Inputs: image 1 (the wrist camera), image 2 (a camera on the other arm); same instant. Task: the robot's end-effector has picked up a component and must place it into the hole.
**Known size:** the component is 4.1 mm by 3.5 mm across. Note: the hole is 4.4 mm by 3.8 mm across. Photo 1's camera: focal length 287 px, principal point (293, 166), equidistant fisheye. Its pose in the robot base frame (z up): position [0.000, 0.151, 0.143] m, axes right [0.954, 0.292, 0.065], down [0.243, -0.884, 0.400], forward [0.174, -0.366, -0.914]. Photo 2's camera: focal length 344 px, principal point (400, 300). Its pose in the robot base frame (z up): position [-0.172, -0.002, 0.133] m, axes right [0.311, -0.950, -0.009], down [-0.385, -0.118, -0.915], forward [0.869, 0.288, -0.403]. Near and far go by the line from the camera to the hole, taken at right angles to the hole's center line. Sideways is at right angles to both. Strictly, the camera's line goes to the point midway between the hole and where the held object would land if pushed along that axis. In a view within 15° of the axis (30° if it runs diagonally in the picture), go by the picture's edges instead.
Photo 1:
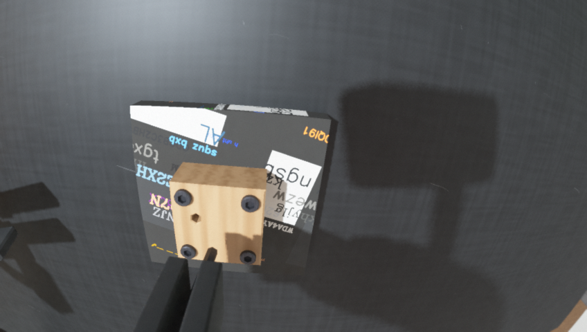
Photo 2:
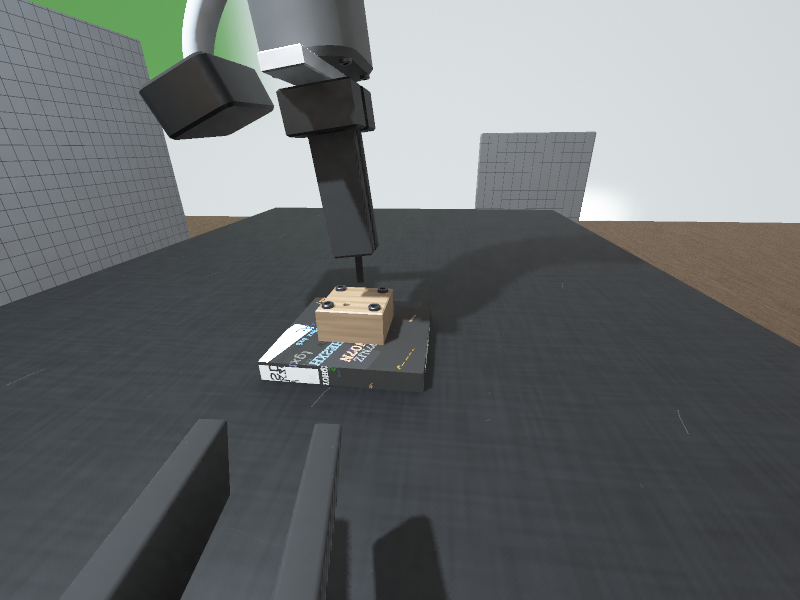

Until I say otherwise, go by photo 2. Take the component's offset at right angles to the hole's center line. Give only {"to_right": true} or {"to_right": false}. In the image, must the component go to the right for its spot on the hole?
{"to_right": false}
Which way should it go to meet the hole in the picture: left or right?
Left
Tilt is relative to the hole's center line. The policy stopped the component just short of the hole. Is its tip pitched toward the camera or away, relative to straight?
Its tip is pitched away from the camera.
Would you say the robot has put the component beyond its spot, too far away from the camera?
Yes
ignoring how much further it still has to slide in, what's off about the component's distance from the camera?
it's too far
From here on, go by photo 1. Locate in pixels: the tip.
(212, 250)
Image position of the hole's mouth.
(196, 218)
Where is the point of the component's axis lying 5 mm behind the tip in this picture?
(209, 259)
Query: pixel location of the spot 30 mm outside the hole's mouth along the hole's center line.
(176, 272)
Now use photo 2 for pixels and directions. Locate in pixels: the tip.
(360, 282)
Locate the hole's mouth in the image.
(346, 304)
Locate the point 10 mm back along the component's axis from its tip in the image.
(359, 266)
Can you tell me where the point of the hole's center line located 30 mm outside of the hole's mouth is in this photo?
(342, 252)
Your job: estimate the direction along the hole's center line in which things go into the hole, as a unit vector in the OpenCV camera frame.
[0.01, 0.92, 0.40]
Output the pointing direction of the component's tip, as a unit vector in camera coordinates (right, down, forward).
[0.02, 0.88, 0.48]
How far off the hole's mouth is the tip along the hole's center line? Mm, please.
10.2 mm
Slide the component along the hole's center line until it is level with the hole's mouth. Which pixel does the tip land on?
(361, 298)
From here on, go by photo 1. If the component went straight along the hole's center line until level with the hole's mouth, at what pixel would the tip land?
(217, 234)
